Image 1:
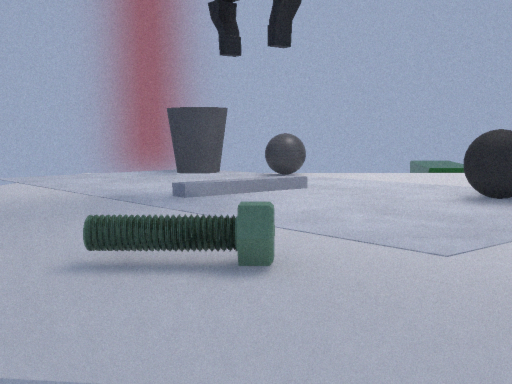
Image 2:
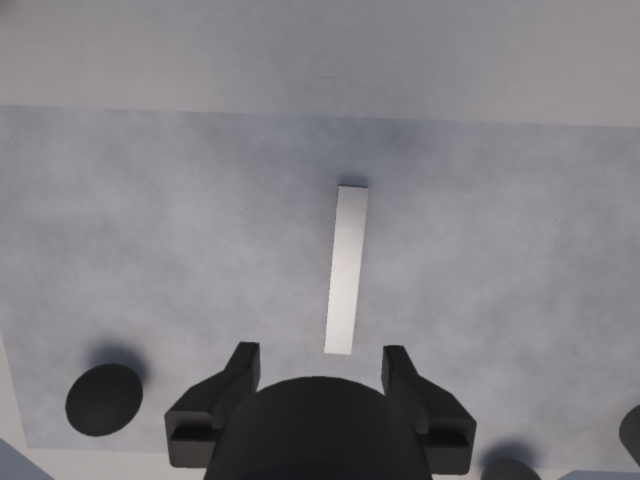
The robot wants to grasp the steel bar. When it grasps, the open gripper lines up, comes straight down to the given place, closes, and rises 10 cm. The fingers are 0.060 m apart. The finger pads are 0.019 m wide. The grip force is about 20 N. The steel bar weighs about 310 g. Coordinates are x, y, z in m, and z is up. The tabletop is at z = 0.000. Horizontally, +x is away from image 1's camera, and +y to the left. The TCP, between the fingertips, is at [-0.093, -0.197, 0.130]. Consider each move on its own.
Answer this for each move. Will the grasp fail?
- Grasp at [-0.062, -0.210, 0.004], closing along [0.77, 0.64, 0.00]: No.
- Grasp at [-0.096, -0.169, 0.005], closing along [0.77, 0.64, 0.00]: No.
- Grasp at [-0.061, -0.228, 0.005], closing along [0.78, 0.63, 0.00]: No.
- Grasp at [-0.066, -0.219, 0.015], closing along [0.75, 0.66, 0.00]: Yes.
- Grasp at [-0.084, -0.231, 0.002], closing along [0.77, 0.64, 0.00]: Yes.
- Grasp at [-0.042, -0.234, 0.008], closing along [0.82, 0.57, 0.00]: No.
